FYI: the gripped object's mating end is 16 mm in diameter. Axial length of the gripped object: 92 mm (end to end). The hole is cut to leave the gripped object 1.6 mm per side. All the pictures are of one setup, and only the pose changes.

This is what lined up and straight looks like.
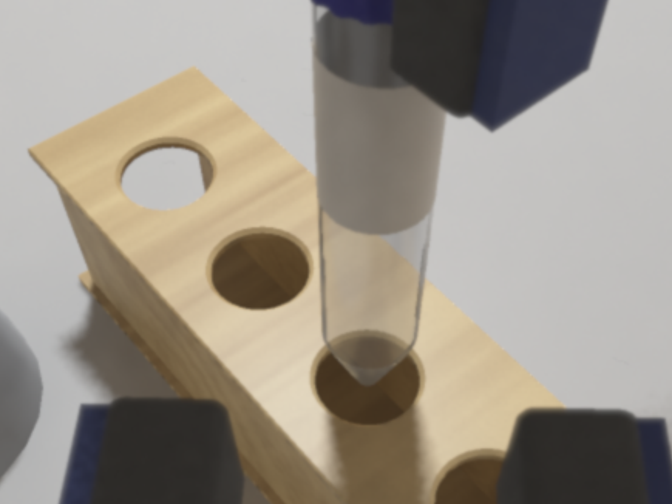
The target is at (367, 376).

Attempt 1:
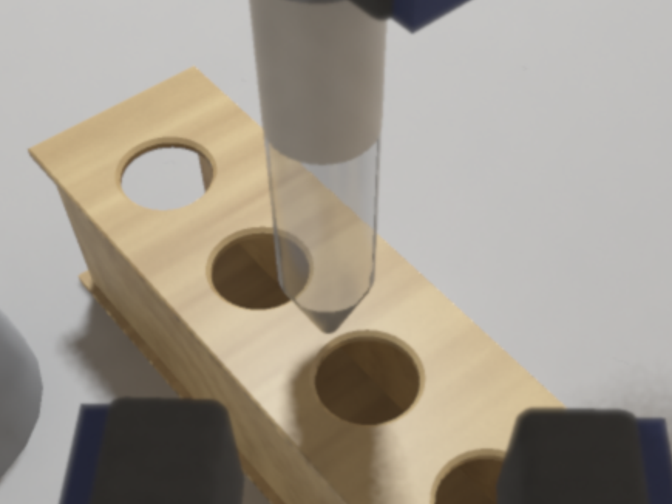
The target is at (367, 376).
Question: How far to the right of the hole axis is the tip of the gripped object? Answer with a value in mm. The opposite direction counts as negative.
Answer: -7
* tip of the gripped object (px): (328, 324)
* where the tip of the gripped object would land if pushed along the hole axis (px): (328, 340)

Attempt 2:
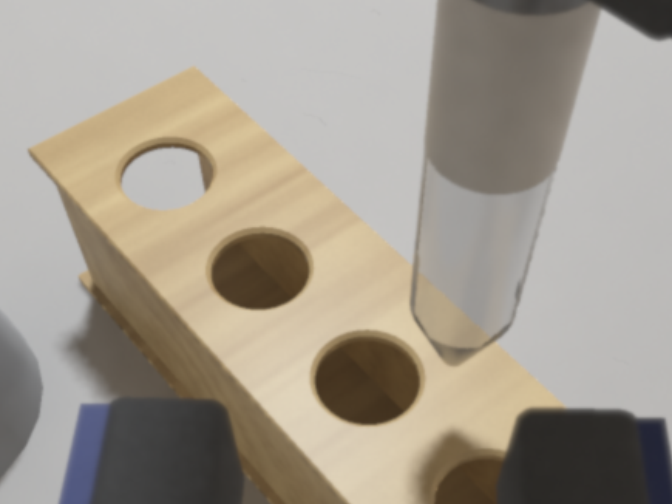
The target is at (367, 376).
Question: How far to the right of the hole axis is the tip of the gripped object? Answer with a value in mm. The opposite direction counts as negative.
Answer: 14
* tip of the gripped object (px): (453, 356)
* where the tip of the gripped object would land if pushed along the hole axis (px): (444, 401)

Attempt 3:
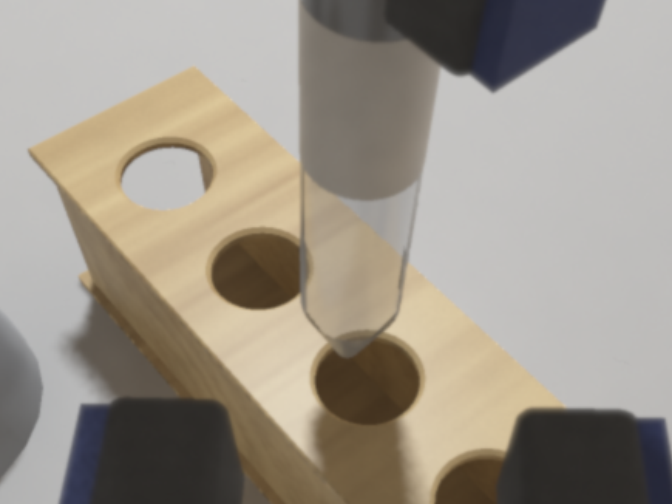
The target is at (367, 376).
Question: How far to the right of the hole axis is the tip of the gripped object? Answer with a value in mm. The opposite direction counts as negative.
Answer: -4
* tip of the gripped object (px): (347, 347)
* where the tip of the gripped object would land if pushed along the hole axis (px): (346, 371)

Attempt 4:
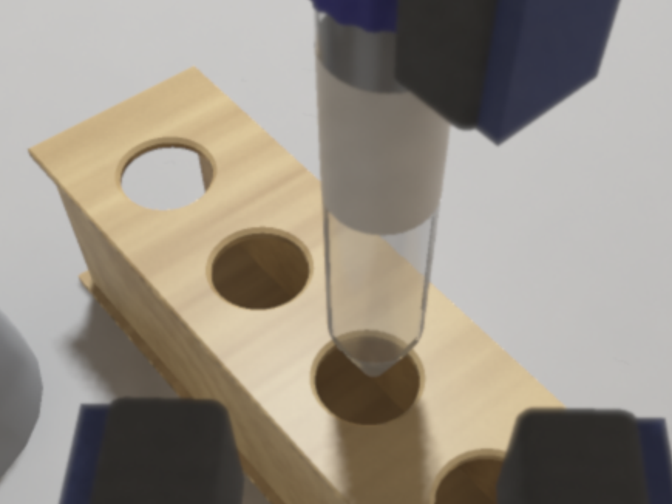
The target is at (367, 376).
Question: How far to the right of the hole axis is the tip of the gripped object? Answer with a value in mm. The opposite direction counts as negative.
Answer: 1
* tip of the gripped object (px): (373, 367)
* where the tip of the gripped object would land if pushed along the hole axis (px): (373, 371)

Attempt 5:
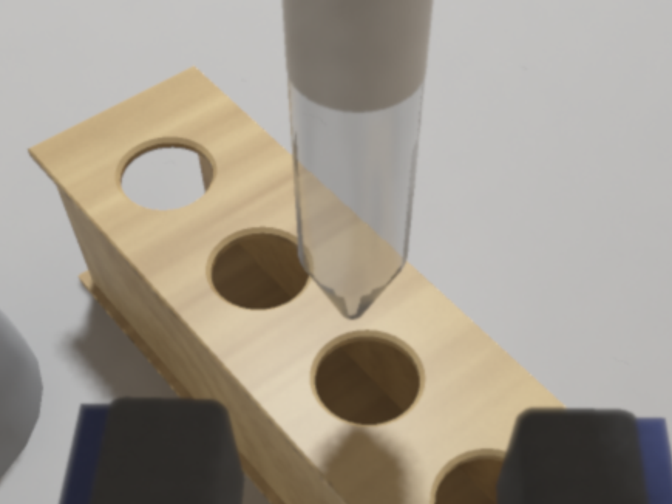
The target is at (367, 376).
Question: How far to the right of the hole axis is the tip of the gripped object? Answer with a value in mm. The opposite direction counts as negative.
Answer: -3
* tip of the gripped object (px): (352, 309)
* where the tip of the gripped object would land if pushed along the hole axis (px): (350, 379)

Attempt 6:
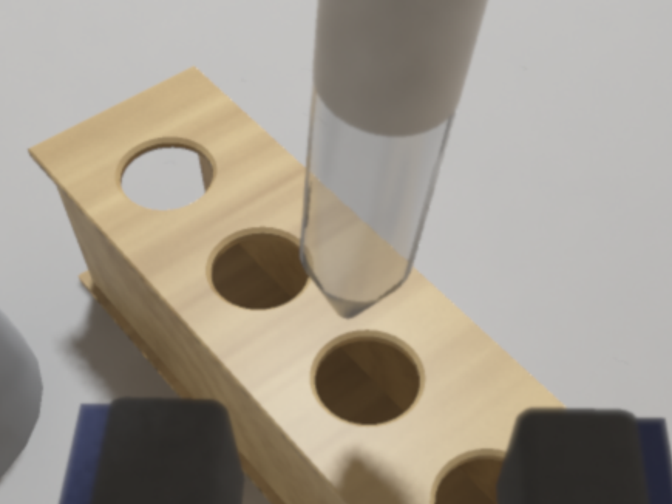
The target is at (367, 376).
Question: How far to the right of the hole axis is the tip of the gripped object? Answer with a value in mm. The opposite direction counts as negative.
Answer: -4
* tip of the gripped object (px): (347, 307)
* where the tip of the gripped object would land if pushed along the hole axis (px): (346, 392)

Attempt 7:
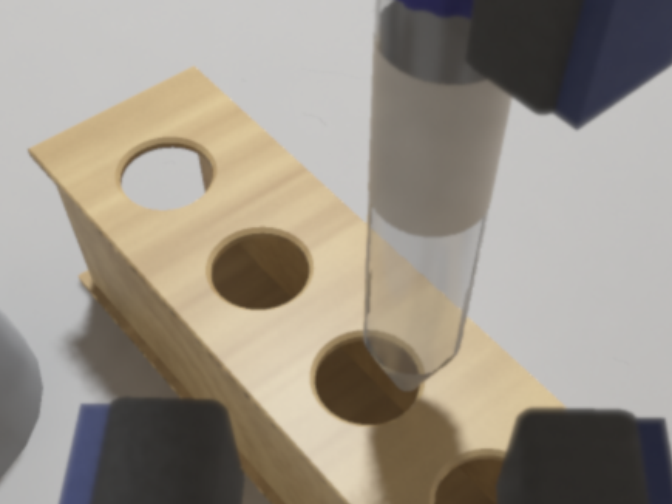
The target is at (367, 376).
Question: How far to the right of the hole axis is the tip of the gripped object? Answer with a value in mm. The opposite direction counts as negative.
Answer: 7
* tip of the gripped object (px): (407, 381)
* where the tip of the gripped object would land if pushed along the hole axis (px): (405, 391)
